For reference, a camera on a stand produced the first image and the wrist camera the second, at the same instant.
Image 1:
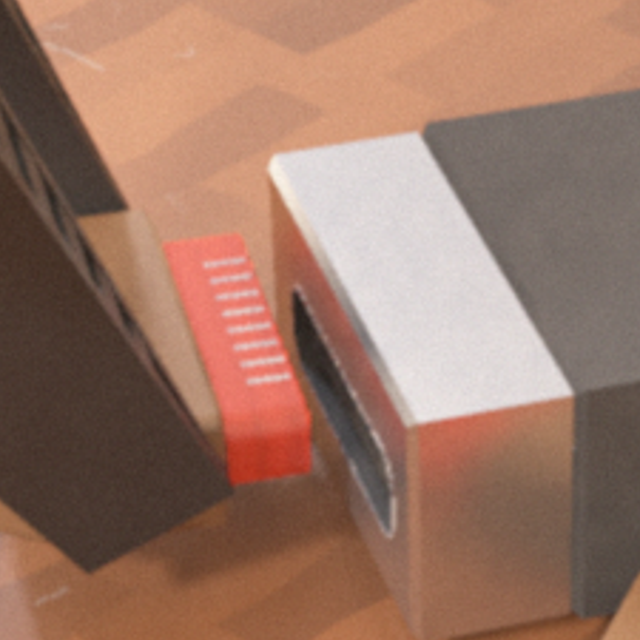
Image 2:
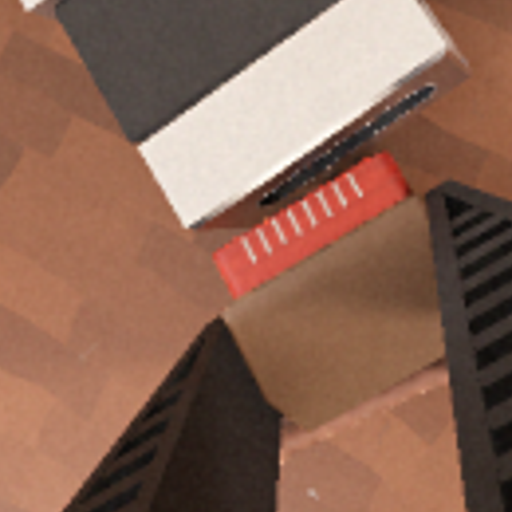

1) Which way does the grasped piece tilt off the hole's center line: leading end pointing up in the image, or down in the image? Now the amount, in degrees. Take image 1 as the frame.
down, 2°
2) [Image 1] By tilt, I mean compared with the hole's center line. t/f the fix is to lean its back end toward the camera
true
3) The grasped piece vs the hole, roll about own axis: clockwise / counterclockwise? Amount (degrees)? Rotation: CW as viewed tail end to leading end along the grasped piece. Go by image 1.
clockwise, 2°
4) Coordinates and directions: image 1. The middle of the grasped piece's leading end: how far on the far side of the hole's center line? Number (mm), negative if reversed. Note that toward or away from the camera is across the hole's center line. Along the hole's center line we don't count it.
8
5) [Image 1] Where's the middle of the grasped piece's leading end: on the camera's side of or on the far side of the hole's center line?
far side
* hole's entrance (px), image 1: (340, 408)
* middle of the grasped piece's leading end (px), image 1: (274, 350)
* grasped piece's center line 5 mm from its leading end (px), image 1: (215, 358)
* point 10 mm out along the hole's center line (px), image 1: (222, 429)
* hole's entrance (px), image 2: (346, 147)
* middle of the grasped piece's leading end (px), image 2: (301, 204)
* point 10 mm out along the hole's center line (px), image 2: (385, 209)
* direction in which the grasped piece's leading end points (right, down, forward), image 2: [-0.49, -0.85, 0.20]
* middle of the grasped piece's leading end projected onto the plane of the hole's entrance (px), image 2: (290, 185)
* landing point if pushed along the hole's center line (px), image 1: (308, 344)
